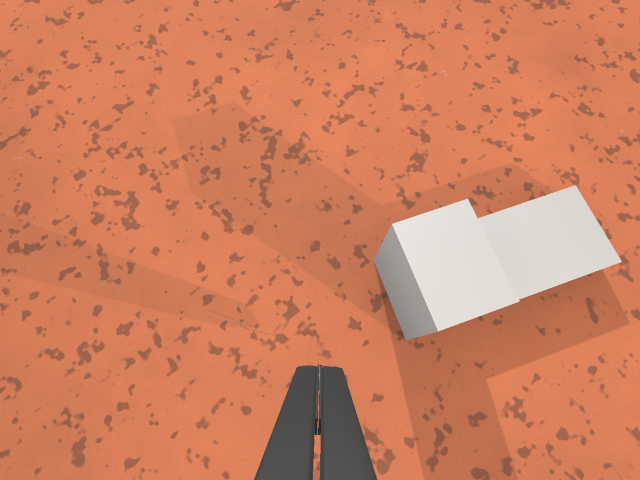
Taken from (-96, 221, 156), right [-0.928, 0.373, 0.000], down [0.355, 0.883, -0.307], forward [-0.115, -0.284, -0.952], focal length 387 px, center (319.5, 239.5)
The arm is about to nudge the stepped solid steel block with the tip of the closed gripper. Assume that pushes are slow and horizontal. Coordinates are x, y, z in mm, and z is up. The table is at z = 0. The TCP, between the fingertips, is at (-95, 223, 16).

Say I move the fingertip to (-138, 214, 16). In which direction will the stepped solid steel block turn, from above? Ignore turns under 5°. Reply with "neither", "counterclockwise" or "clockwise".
neither

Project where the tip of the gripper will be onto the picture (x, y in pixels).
(420, 301)

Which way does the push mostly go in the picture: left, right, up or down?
right

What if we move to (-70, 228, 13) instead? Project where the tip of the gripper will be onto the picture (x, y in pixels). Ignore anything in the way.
(256, 415)

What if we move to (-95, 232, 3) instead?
(328, 395)

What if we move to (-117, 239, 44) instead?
(416, 403)
